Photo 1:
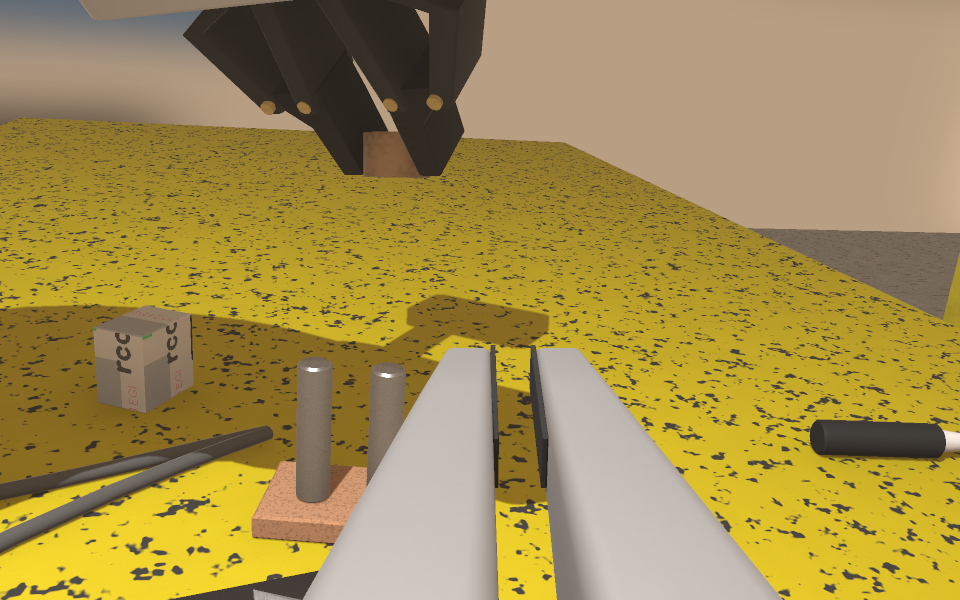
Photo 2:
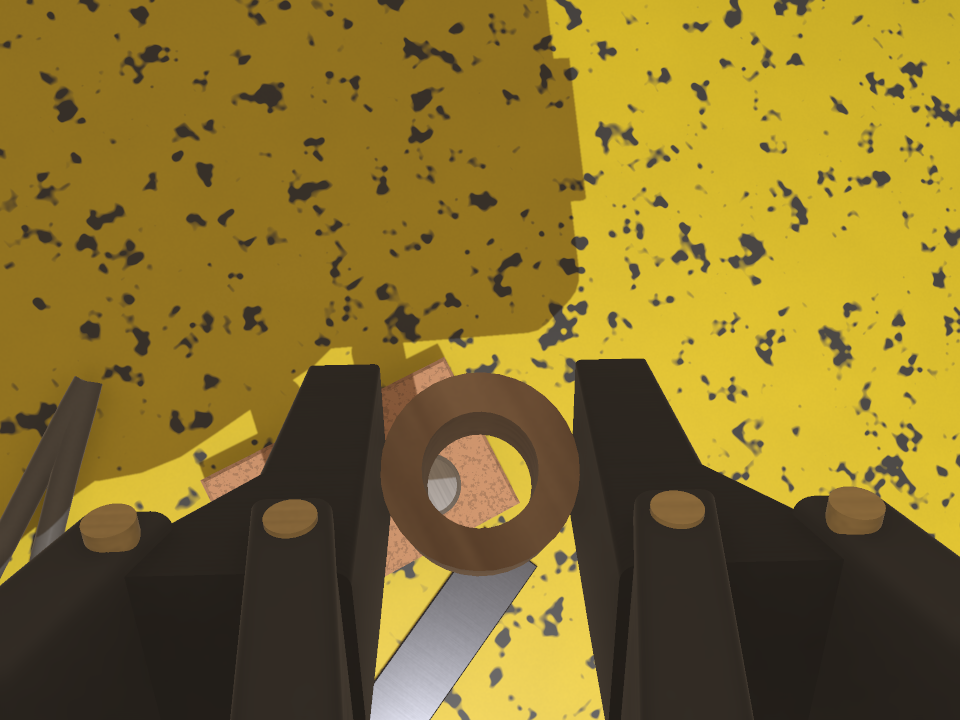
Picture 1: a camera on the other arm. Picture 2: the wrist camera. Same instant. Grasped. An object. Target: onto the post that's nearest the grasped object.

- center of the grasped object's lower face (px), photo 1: (397, 177)
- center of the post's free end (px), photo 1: (388, 368)
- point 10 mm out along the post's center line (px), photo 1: (389, 341)
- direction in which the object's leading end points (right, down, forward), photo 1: [-0.02, 0.99, 0.13]
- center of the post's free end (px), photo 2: (430, 485)
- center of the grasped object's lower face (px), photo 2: (479, 485)
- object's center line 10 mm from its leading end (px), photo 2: (479, 474)
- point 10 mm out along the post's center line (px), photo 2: (434, 485)
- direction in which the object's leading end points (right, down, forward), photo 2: [0.00, 0.26, 0.97]
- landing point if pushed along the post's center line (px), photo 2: (429, 485)
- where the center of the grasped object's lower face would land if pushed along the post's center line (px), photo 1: (388, 368)
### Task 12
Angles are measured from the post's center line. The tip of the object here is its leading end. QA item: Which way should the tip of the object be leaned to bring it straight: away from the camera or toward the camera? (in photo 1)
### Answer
The tip should be leaned 11° away from the camera.
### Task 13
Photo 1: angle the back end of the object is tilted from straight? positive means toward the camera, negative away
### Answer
-11°
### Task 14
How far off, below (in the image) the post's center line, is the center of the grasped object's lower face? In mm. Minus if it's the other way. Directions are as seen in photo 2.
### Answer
0
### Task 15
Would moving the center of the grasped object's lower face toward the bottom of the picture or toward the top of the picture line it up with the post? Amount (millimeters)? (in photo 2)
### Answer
0 mm
